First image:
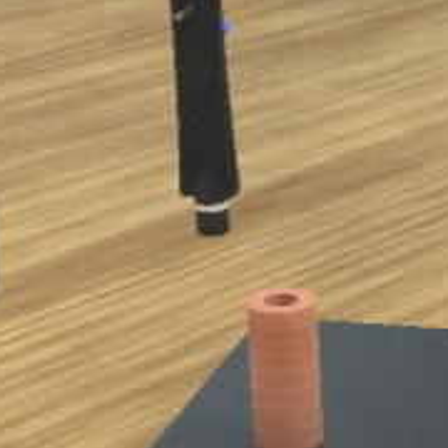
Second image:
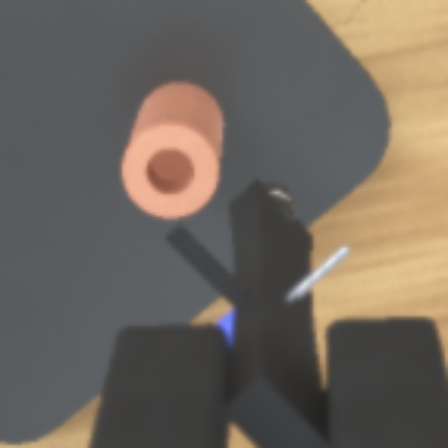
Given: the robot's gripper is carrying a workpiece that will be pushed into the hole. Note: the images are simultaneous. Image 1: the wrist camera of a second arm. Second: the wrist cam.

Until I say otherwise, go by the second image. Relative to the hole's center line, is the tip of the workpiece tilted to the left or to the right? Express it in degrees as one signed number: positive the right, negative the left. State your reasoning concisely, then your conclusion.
Tip at (270, 203)
50 mm back along its center line: (277, 384)
If it were straight, that would be at (269, 385)
The difference has a component of 7.5 px to the right
At about 13.44 px/mm, that's 7.5 / 13.44 = 0.6 mm
Its back end leans asin(0.6 / 50) = 1° that way, so its tip points to the left
Answer: -1

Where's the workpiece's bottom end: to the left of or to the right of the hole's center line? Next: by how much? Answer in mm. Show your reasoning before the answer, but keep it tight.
Tip at (270, 203), hole at (170, 171)
Gap along the axis ≈ 13.4 mm
Pushed straight in, it lands at (270, 170)
Its miss has a component of 100.0 px to the right
Scale that way ≈ 9.18 px/mm
Offset = 100.0 / 9.18 = 10.9 mm
Answer: Right, 10.9 mm

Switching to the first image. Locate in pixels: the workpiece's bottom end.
(213, 231)

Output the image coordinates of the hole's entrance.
(281, 299)

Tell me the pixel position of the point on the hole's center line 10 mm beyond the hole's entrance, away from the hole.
(277, 237)

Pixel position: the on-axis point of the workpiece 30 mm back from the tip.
(198, 30)

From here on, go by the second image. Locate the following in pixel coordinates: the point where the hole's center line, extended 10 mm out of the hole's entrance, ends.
(164, 195)

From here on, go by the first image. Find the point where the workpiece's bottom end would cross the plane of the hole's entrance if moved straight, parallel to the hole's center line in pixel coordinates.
(219, 317)

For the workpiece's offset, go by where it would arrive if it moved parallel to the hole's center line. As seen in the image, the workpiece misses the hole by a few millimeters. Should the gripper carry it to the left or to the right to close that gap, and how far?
To the right, 9.4 mm
